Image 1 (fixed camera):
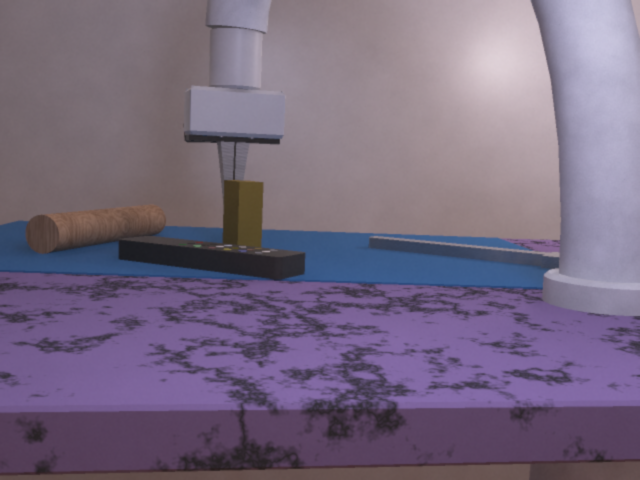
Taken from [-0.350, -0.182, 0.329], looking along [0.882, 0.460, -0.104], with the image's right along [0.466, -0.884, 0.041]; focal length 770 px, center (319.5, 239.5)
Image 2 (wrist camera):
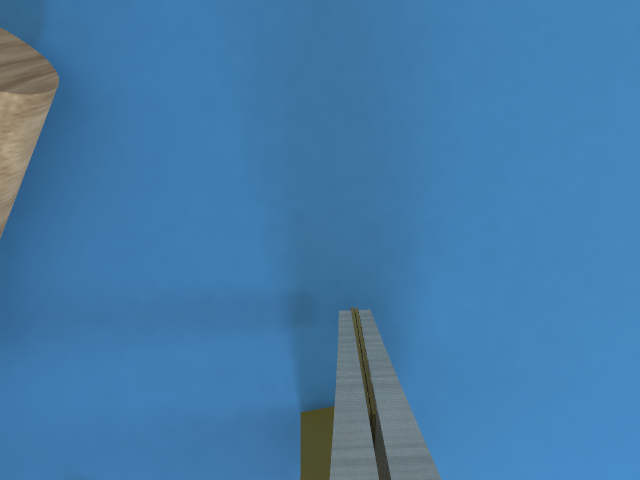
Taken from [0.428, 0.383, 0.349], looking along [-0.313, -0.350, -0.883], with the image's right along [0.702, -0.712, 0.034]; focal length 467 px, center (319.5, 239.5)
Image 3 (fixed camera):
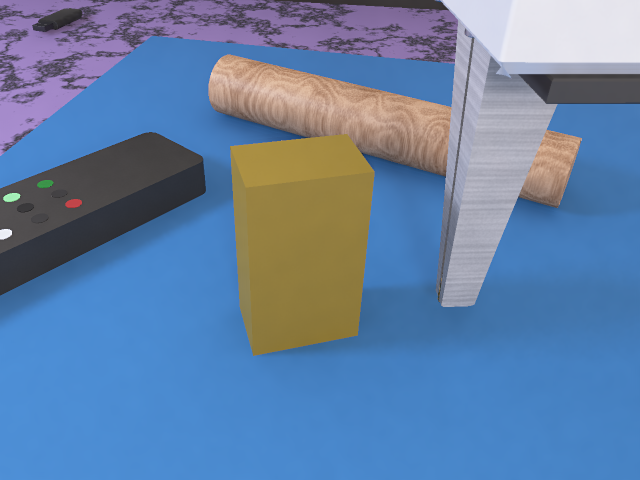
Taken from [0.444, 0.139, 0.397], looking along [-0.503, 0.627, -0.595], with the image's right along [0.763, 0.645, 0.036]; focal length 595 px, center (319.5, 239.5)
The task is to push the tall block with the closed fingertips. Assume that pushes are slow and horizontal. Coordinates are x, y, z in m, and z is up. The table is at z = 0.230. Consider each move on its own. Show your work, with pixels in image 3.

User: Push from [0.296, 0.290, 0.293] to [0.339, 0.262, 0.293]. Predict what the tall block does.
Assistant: Center of mass: [298, 248]
Path: [270, 129] to [306, 198]
The push is 0.063 m up, and the edge of the base is 0.014 m past the center of mass.
Tipping takes table friction over about 0.2, and most tables have more.
Answer: It starts to tip over.

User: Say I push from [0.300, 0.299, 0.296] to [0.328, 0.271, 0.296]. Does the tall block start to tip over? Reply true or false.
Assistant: Center of mass: [298, 248]
Path: [292, 119] to [299, 171]
The push is 0.066 m up, and the edge of the base is 0.014 m past the center of mass.
Tipping takes table friction over about 0.2, and most tables have more.
Answer: true
